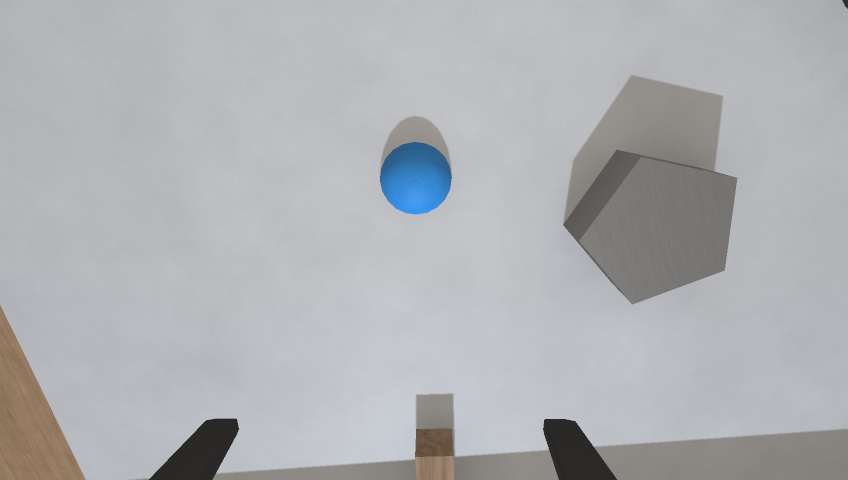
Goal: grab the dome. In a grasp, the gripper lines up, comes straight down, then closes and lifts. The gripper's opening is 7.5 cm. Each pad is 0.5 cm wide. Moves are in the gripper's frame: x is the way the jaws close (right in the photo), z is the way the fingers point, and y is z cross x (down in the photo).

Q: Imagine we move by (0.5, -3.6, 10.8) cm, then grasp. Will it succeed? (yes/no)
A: no

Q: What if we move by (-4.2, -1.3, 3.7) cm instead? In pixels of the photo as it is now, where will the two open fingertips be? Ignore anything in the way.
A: (151, 304) and (384, 303)
